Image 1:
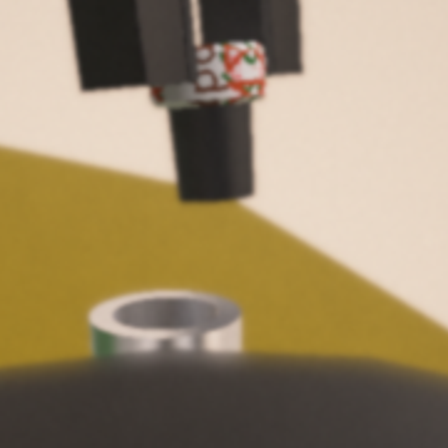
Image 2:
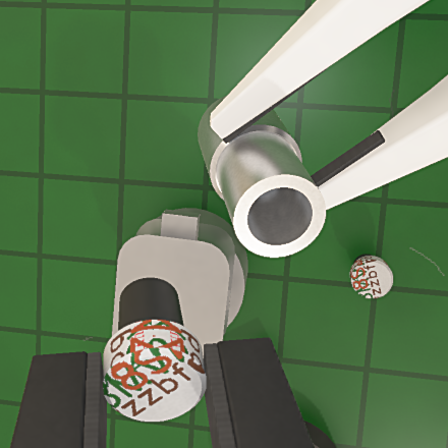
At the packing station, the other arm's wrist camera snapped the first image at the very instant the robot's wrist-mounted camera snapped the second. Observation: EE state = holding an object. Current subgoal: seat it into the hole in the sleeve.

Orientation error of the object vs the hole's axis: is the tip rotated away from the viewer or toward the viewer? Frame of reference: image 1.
toward
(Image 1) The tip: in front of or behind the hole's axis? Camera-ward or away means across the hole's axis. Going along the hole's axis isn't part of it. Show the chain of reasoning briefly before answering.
Image 1: tip at (217, 197), hole at (165, 312)
Image 2: tip at (149, 300), hole at (279, 217)
Let g be the gap along the axis, d the offset away from image 1's camera, and s the offset to the right in image 1
s ≈ 7.9 mm
In image 1 it looks 18.2 mm out along the axis: 0.95 g + 0.31 d - 0.01 s = 18.2
In image 2 it looks -31.8 mm across the axis (right is positive): -0.98 d - 0.22 s = -31.8
Solving: g = 9.2 mm, d = 30.7 mm
So: behind
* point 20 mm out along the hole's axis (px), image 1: (160, 162)
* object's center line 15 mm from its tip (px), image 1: (209, 104)
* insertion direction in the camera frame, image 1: [0.03, 0.96, 0.29]
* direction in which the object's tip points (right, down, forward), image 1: [0.09, 0.97, 0.22]
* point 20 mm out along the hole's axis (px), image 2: (304, 267)
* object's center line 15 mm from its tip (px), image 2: (152, 352)
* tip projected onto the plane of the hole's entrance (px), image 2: (146, 275)
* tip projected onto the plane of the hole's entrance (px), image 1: (218, 253)
